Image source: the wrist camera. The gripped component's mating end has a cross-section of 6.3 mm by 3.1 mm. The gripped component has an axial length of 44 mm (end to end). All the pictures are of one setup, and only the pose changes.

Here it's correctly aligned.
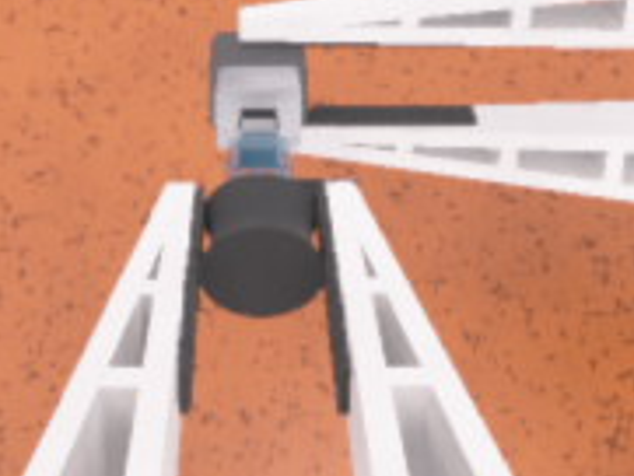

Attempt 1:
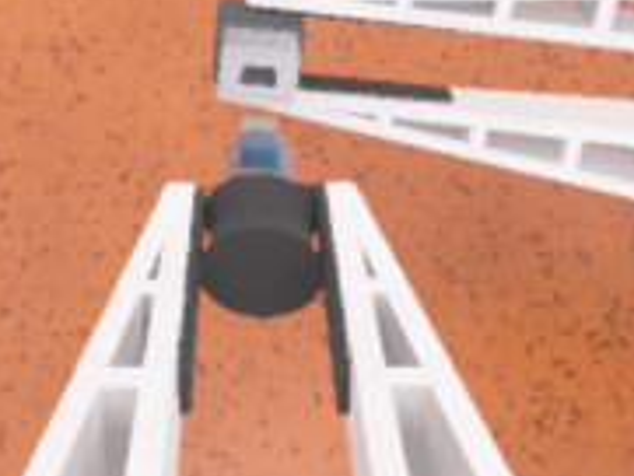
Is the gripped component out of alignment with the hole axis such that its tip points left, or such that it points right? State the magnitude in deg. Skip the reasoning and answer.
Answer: 0°
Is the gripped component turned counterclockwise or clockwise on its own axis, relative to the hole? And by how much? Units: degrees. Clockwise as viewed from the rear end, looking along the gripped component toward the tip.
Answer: 0°
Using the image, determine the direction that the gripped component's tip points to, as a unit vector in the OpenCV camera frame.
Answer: [0.01, -0.40, 0.92]

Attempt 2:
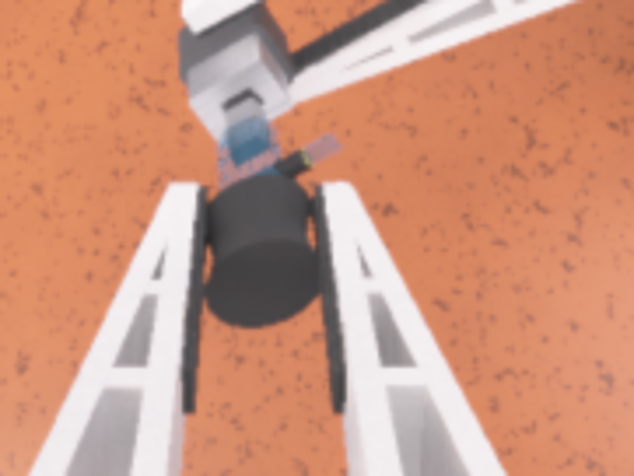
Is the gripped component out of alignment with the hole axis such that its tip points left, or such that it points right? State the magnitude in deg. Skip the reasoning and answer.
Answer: 0°
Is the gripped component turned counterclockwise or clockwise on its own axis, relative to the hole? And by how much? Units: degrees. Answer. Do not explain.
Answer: 0°
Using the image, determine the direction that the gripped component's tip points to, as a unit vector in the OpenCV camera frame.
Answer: [-0.05, -0.50, 0.87]

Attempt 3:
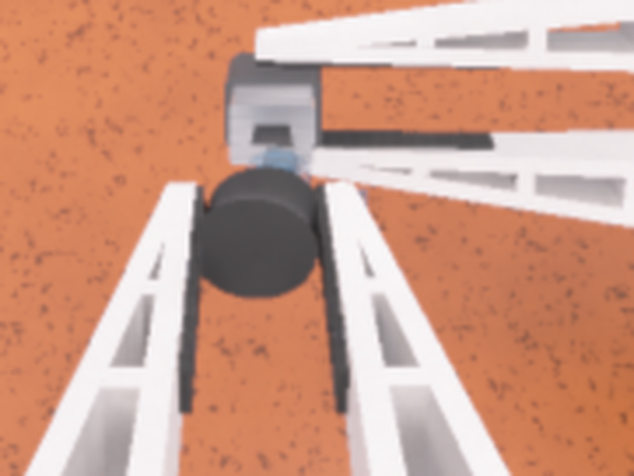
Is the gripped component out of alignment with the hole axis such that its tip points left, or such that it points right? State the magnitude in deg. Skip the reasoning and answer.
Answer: 4° right
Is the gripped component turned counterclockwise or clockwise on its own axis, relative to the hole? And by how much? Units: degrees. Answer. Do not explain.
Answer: 0°
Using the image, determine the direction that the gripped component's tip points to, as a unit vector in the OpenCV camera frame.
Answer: [0.13, -0.22, 0.97]

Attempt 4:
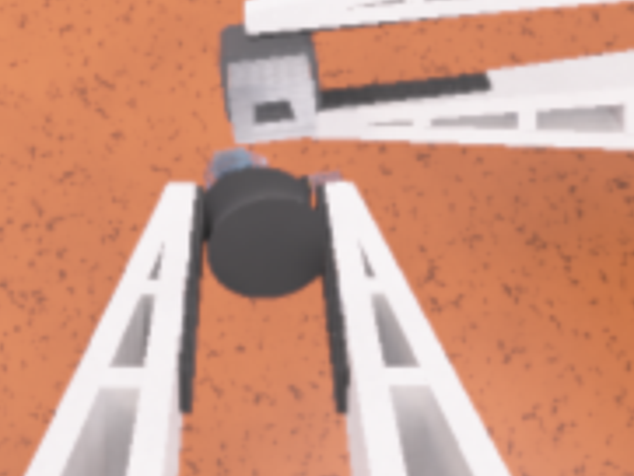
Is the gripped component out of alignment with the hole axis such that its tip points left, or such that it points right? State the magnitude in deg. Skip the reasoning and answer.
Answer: 7° left
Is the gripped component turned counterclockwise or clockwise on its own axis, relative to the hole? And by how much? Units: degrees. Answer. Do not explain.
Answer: 0°
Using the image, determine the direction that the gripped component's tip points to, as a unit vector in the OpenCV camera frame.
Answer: [-0.12, -0.22, 0.97]

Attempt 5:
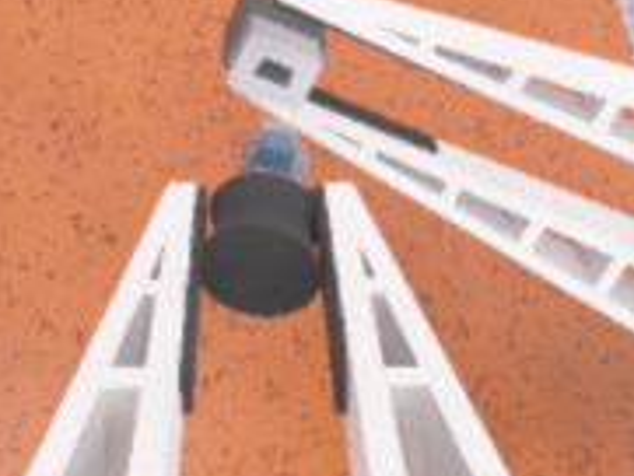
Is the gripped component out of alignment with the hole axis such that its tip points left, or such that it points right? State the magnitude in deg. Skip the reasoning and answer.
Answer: 5° right
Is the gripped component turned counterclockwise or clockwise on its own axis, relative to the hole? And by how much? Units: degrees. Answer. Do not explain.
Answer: 12° counterclockwise
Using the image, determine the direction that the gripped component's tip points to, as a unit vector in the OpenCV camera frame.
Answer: [0.09, -0.39, 0.91]

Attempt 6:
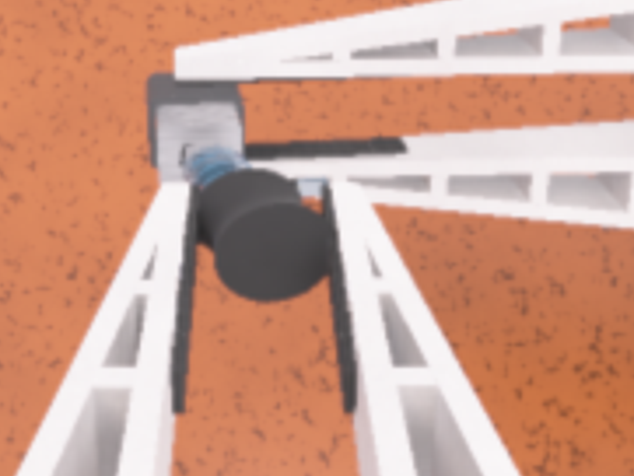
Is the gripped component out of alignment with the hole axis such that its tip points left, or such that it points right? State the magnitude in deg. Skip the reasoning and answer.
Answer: 9° left
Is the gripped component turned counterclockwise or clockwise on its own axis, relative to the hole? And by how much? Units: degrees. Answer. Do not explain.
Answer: 0°
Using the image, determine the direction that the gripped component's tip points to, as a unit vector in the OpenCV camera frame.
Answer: [-0.23, -0.25, 0.94]

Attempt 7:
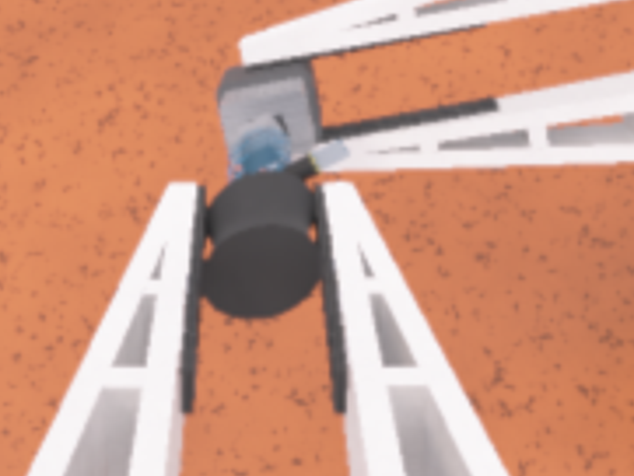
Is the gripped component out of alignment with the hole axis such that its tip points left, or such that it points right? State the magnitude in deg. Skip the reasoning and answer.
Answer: 4° left
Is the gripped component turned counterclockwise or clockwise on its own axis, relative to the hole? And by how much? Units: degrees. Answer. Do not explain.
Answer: 17° counterclockwise
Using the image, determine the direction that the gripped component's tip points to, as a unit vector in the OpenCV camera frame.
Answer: [0.01, -0.40, 0.92]
